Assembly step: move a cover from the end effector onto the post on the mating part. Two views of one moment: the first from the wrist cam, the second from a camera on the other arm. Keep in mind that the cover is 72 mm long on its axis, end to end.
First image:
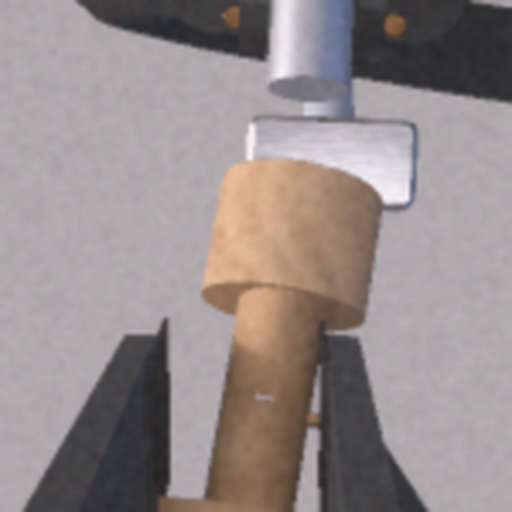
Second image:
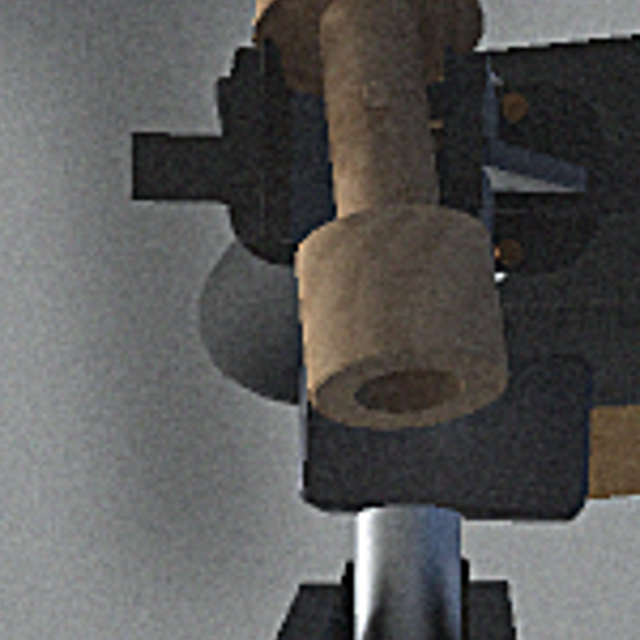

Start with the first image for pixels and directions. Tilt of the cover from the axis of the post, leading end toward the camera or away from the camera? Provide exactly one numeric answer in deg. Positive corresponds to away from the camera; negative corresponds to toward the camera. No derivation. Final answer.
5.5
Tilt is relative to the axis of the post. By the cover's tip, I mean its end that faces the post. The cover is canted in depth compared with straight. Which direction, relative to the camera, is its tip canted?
Away from the camera
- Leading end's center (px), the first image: [303, 189]
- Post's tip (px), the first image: [308, 89]
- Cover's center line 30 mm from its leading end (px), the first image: [261, 430]
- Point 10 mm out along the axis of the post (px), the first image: [303, 168]
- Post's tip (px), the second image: [409, 517]
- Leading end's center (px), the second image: [409, 391]
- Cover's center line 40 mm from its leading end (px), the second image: [369, 39]
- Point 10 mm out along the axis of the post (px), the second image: [409, 417]
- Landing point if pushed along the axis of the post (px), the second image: [410, 516]
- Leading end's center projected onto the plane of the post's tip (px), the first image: [308, 90]
